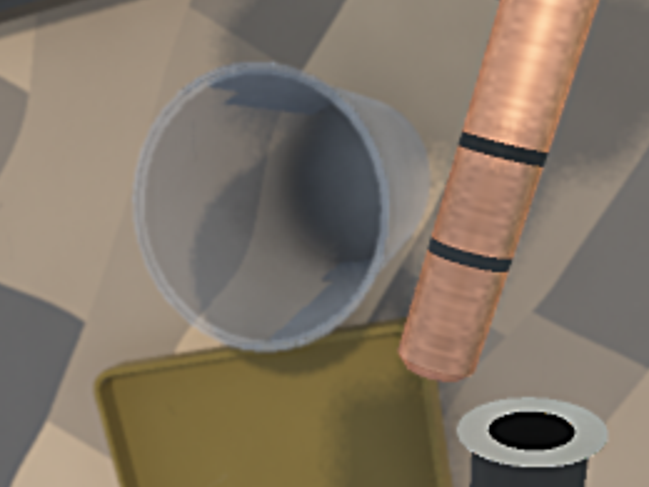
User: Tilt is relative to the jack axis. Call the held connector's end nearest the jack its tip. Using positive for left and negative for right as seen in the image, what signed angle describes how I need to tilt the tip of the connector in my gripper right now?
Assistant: -15°
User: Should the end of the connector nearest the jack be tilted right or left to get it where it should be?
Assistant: right
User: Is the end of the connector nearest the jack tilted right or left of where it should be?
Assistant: left
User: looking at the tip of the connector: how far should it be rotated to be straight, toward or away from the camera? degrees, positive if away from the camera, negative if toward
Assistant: +10°
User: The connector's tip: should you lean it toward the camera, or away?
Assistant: away
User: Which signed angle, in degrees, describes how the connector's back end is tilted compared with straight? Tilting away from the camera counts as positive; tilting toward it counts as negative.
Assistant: +10°
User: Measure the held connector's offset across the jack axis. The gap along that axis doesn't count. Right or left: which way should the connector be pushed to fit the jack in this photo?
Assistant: It should be pushed to the right.
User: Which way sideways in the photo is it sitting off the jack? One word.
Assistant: left
